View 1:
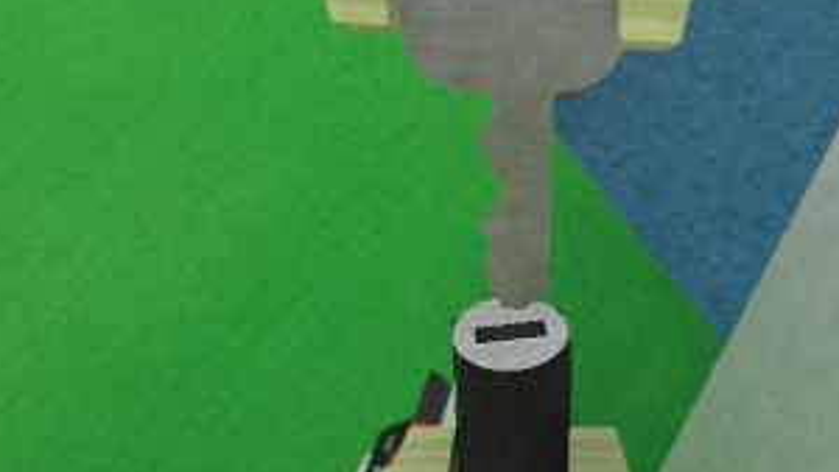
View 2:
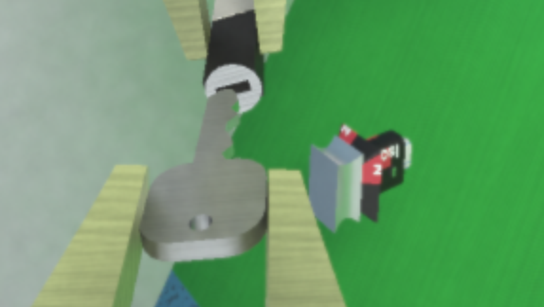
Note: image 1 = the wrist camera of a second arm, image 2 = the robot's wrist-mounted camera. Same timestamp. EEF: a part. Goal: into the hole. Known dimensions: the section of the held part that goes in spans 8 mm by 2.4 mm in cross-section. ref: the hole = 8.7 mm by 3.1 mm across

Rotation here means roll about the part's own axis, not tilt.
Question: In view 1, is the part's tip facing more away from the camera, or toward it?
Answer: away
